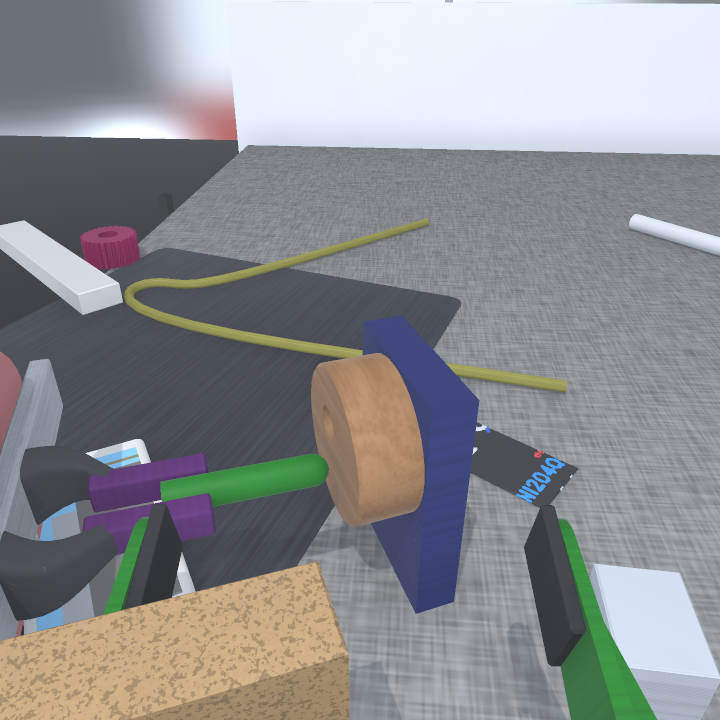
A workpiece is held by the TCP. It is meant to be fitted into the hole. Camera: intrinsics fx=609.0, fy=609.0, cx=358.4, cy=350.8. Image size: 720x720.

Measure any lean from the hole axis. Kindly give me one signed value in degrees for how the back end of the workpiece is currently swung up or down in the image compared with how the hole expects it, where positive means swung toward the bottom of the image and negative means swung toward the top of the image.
-2°
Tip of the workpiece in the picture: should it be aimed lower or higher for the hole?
higher
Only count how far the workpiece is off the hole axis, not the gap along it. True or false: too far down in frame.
True
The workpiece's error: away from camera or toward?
Toward the camera.
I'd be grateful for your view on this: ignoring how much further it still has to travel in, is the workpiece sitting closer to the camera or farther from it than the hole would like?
closer
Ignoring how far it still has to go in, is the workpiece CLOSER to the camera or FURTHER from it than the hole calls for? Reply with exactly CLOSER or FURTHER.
CLOSER
